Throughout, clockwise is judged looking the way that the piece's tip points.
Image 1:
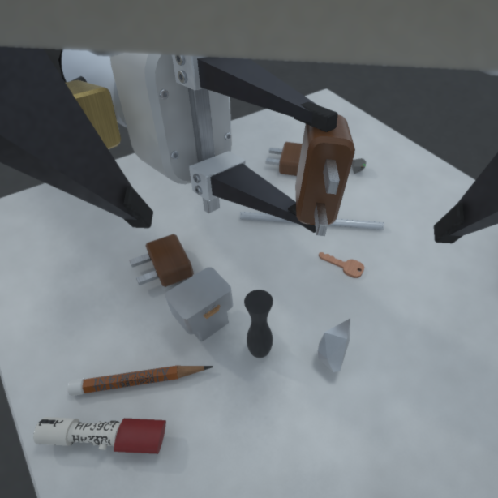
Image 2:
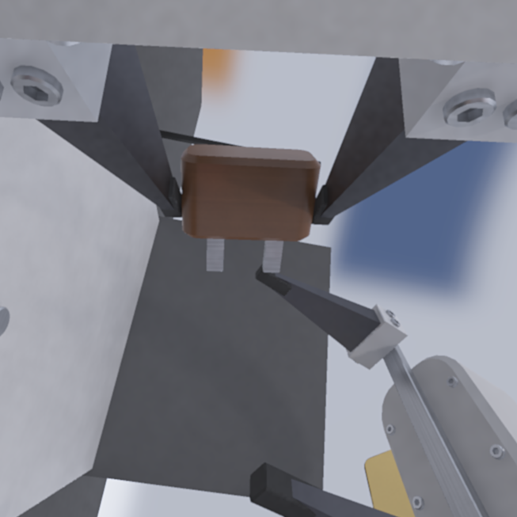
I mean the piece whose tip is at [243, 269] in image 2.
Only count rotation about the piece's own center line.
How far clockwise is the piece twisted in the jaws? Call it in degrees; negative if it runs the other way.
-4.6
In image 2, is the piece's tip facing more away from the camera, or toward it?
Away
